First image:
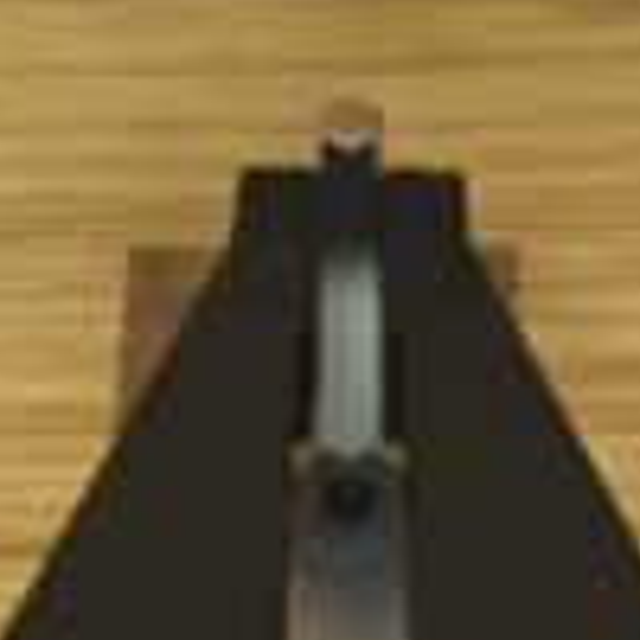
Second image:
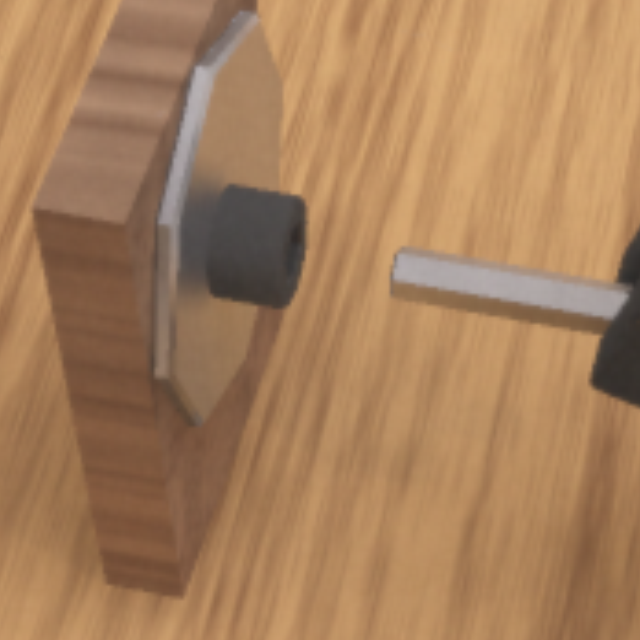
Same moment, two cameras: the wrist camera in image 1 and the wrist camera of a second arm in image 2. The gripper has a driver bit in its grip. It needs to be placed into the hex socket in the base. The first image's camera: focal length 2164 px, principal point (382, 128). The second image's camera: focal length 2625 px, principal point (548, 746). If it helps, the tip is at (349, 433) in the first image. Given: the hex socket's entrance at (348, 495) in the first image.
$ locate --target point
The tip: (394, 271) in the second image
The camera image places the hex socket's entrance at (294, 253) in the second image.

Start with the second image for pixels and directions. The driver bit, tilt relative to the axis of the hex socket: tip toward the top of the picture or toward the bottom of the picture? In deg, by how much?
0°

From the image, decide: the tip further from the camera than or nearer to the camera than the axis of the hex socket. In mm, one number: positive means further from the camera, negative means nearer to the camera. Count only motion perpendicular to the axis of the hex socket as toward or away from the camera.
0

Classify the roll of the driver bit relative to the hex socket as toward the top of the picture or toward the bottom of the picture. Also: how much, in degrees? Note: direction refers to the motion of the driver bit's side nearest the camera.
Can't tell exactly from this view: somewhere between 6° up and 22° down. A closer look or another angle would help.
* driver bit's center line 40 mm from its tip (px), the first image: (351, 186)
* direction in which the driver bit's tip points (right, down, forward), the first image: [-0.02, 0.67, 0.75]
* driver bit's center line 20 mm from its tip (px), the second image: (564, 301)
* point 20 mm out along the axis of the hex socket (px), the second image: (462, 283)
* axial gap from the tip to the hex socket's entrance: 12 mm
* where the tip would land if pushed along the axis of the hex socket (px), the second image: (294, 253)
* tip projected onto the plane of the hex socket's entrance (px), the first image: (348, 495)
